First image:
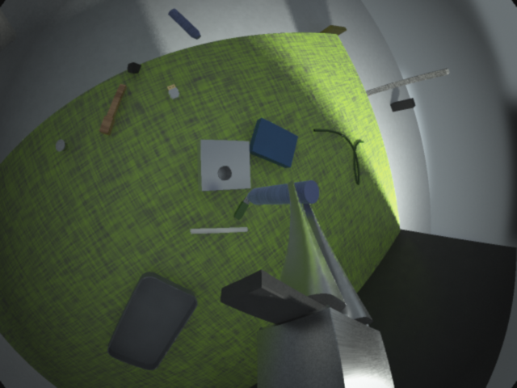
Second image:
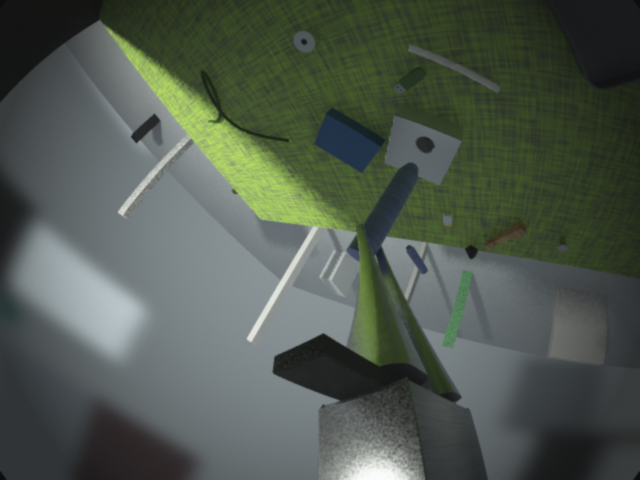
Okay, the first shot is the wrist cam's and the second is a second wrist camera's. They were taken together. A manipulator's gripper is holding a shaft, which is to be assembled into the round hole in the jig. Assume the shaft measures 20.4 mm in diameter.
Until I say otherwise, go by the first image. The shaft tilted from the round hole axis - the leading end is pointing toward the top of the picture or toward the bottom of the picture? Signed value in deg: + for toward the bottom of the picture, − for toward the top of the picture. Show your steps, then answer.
Leading end at (251, 196)
50 mm back along its center line: (276, 194)
If it were straight, that would be at (271, 199)
The difference has a component of 4.9 px toward the top of the picture
At about 0.95 px/mm, that's 4.9 / 0.95 = 5.2 mm
Its tail end leans asin(5.2 / 50) = 6° that way, so its leading end points toward the bottom of the picture
Answer: +6
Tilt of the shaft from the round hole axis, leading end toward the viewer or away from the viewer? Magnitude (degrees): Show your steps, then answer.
If it were straight, the shaft would be seen about 25° from end-on
It's seen about 32° from end-on
Its tail end leans 32 - 25 = 7° away from the viewer, so its leading end points toward the viewer
Answer: toward, 7°
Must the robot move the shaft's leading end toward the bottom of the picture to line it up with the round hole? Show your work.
Leading end at (251, 196), round hole at (225, 173)
Gap along the axis ≈ 87.3 mm
Pushed straight in, it lands at (229, 193)
Its miss has a component of 20.2 px toward the bottom of the picture
Scale that way ≈ 0.6 px/mm
Offset = 20.2 / 0.6 = 33.7 mm
Answer: no
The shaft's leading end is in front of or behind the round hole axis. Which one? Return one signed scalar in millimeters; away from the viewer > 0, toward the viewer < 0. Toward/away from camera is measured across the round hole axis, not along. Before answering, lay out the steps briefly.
The first image: leading end at (251, 196), round hole at (225, 173)
The second image: leading end at (412, 167), round hole at (424, 145)
Let g be the gap along the axis, d the offset away from the first image's camera, and s the offset downward in the first image
s ≈ 33.5 mm
In the first image it looks 27.8 mm out along the axis: 0.3 g + 0.94 d - 0.16 s = 27.8
In the second image it looks 23.6 mm out along the axis: 0.59 g - 0.06 d - 0.81 s = 23.6
Solving: g = 86.8 mm, d = 7.6 mm
Answer: +7.6
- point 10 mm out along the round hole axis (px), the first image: (227, 173)
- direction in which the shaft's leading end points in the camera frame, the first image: [-0.56, 0.06, 0.83]
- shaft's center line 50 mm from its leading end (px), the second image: (389, 206)
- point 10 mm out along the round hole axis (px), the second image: (423, 149)
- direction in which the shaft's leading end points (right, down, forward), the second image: [0.56, -0.78, 0.28]
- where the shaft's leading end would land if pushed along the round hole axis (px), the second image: (427, 122)
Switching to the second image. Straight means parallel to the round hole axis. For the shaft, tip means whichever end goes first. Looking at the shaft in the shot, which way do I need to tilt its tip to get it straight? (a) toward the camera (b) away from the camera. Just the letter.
b
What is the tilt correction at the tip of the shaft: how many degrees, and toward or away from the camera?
5° away from the camera
